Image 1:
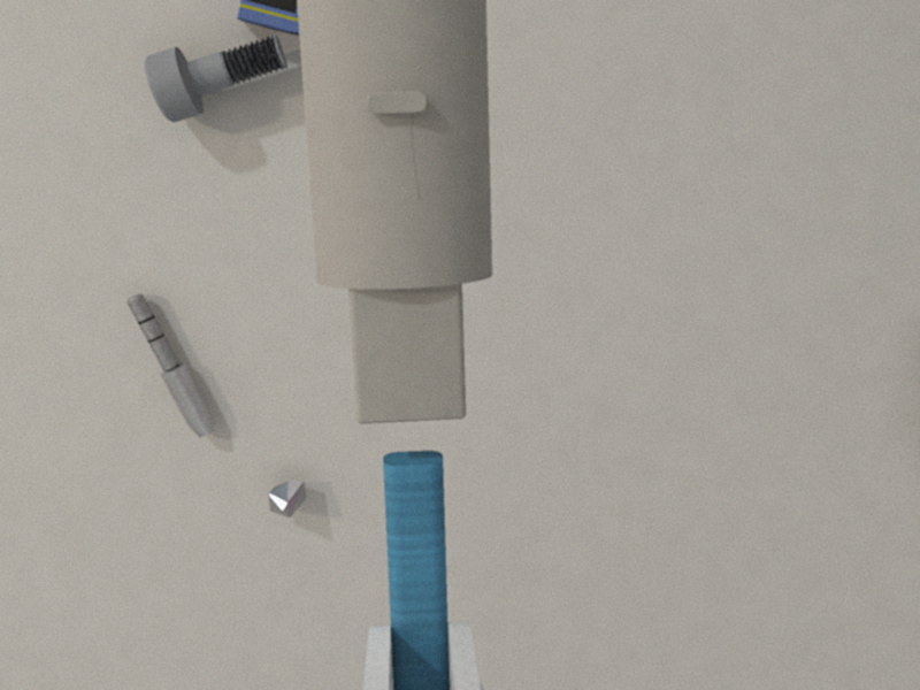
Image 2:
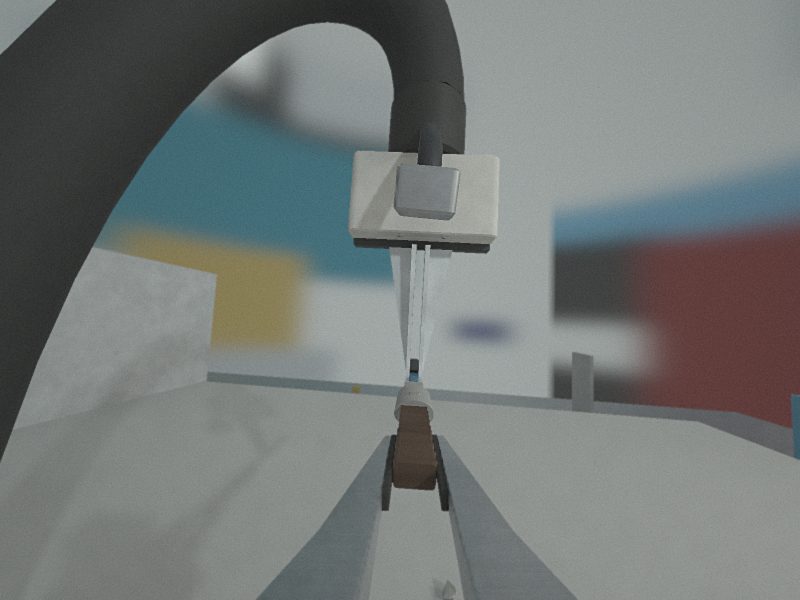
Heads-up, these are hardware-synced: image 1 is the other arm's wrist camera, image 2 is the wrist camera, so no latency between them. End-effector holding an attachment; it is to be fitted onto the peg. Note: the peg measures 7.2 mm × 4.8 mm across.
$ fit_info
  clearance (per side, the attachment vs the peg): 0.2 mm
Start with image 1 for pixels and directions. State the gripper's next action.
It's lined up and straight, so guide it straight on.

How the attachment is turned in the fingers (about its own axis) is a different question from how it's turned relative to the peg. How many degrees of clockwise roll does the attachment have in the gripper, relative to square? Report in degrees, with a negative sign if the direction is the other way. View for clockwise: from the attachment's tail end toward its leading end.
4
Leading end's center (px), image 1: x=411, y=408
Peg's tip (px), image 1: x=413, y=457
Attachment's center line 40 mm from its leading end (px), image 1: x=394, y=51
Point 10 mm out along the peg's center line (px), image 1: x=409, y=377
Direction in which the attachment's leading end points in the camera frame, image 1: [0.03, 0.97, 0.24]
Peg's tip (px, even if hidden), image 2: x=413, y=386
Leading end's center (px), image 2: x=413, y=389
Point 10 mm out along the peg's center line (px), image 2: x=413, y=390
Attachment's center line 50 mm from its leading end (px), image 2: x=413, y=416
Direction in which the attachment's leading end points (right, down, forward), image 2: [0.02, 0.05, 1.00]
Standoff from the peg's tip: 6.1 mm
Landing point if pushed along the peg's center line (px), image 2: x=413, y=386
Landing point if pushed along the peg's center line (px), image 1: x=413, y=457
